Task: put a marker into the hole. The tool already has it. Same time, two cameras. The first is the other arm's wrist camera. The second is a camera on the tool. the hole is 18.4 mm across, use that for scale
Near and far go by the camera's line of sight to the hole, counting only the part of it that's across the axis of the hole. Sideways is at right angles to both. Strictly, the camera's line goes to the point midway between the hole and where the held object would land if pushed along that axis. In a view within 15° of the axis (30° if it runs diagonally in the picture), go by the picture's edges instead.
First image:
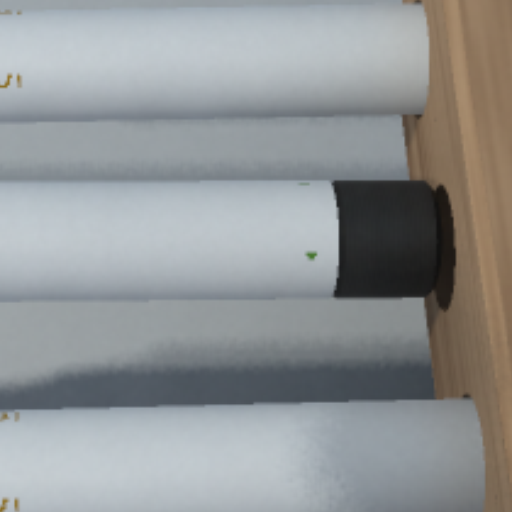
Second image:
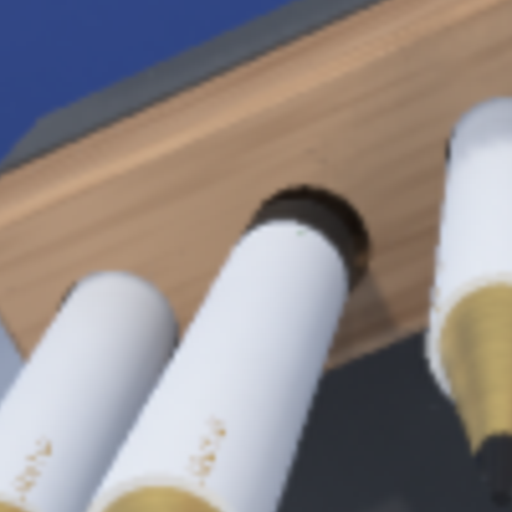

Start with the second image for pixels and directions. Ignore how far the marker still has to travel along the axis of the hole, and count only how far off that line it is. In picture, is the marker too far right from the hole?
No

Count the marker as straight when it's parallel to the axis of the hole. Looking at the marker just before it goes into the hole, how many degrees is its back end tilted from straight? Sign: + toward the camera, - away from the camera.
+2.1°

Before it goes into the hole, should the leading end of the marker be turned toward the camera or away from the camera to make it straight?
toward

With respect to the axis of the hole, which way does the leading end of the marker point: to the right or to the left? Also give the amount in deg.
right, 1.6°

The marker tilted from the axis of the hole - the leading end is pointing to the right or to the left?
right
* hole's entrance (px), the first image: [442, 247]
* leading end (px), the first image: [429, 238]
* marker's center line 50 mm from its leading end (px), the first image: [84, 241]
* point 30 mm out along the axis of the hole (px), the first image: [234, 252]
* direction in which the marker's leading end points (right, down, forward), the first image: [1.00, 0.00, 0.07]
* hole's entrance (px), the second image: [309, 246]
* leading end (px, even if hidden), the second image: [299, 254]
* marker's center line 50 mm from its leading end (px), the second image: [251, 361]
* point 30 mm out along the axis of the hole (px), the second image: [287, 315]
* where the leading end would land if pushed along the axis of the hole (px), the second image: [300, 251]
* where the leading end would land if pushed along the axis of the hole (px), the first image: [440, 238]
